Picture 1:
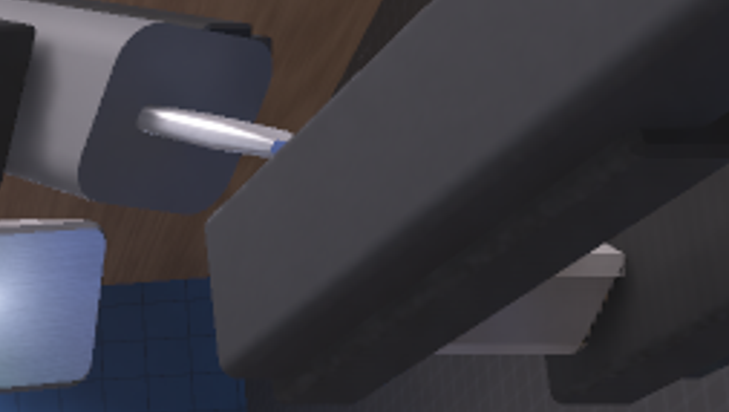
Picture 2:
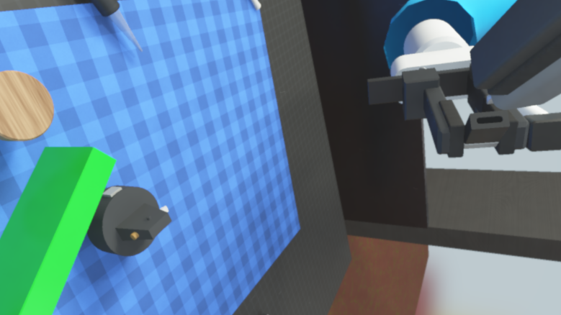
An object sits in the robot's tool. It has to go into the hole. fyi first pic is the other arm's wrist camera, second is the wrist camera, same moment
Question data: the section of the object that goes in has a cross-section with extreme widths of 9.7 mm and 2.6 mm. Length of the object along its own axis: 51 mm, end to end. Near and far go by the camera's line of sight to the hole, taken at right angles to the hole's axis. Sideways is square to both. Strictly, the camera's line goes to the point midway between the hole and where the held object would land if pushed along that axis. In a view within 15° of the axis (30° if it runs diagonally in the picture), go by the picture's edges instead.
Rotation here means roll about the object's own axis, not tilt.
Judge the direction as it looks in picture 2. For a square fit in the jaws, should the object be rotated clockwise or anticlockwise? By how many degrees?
8 deg clockwise

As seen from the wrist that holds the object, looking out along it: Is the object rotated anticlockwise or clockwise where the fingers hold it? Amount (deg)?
8 deg anticlockwise

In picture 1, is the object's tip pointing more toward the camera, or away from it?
Toward

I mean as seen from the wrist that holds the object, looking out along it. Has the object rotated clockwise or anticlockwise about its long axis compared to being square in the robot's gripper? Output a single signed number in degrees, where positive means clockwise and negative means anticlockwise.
-8

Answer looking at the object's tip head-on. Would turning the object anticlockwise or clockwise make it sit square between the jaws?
Anticlockwise
